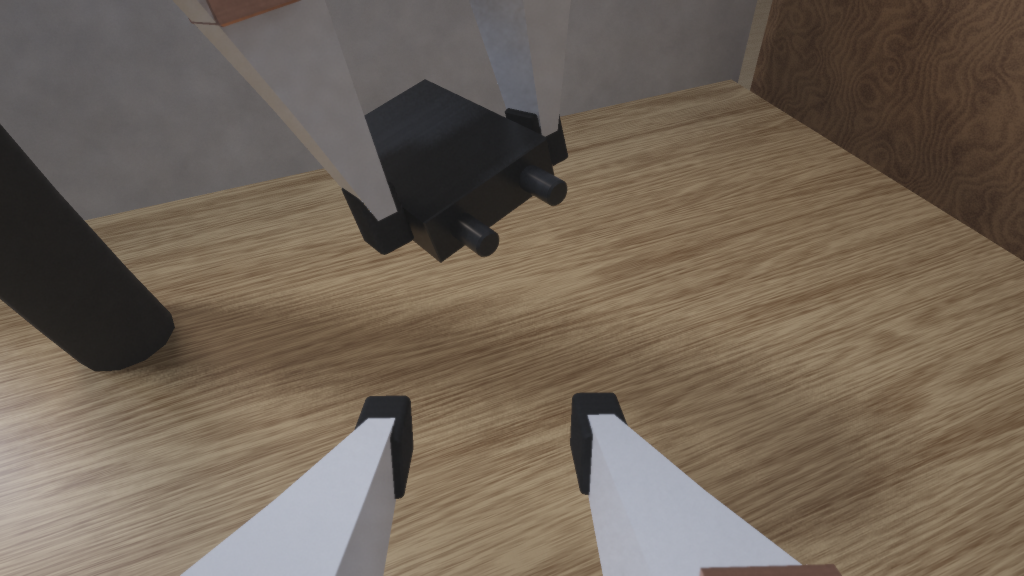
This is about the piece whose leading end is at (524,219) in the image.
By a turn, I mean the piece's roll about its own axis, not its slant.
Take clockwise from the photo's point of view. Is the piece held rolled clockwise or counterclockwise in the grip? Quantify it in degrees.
6 degrees counterclockwise
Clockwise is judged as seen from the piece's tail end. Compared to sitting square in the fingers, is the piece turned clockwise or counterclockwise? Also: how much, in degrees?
6 degrees clockwise
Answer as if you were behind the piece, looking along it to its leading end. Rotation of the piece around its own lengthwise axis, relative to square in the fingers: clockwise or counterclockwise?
Clockwise
